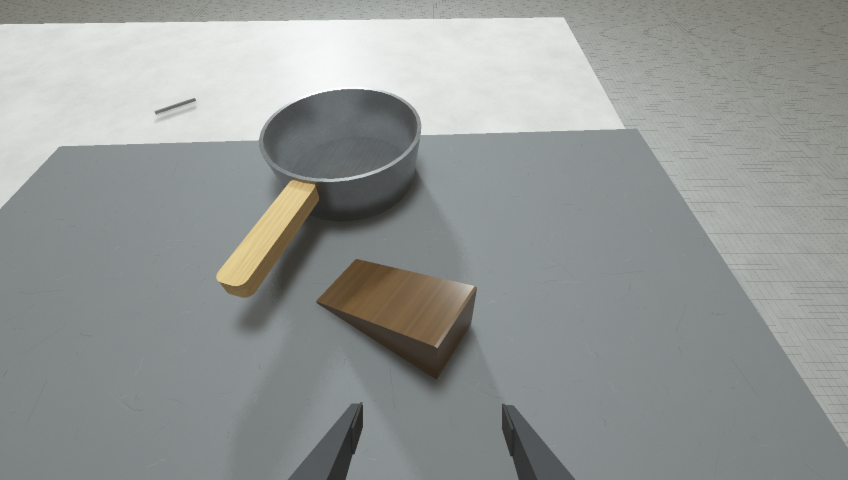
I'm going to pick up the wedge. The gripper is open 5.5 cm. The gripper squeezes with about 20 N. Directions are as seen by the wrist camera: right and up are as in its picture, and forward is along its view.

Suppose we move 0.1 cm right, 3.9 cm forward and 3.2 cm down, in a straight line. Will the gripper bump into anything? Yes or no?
No
